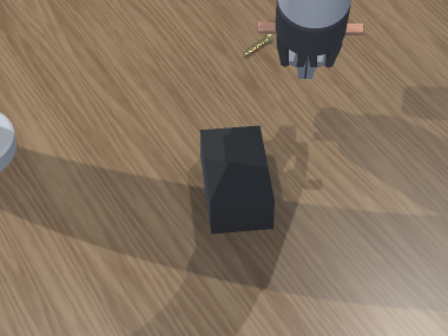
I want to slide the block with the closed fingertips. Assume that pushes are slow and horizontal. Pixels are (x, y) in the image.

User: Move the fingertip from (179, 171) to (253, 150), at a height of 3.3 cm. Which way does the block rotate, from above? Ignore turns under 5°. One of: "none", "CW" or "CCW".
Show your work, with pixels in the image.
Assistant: In the image, it goes mostly right.
The center of mass is at (236, 178). Projected to the push's height, it's at (236, 167).
The push's line passes above the center of mass.
Pushing right, above the center of mass, turns it clockwise.
Answer: CW
